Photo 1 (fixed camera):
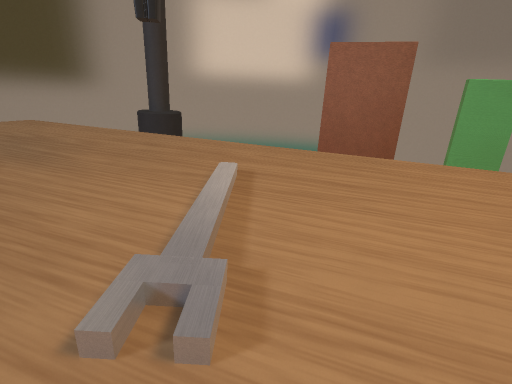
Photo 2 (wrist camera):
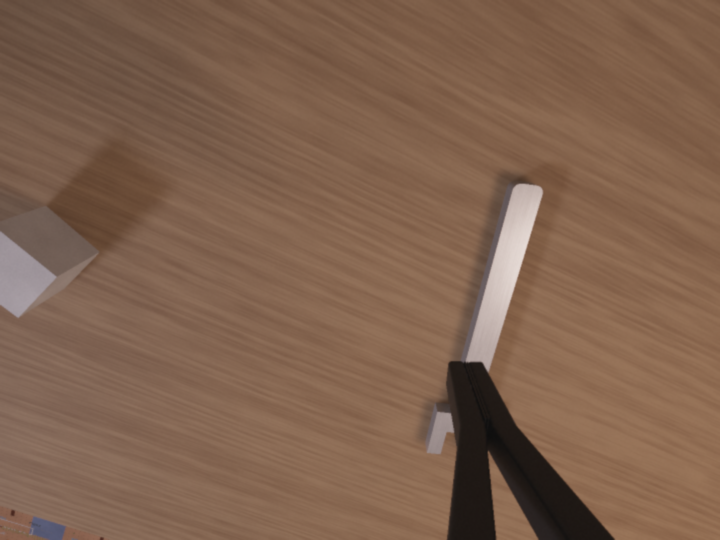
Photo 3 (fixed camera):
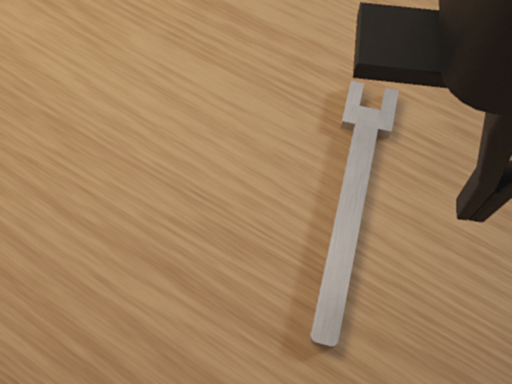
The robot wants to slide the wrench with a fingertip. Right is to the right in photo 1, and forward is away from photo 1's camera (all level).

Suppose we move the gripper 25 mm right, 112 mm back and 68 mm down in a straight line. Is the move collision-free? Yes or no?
Yes
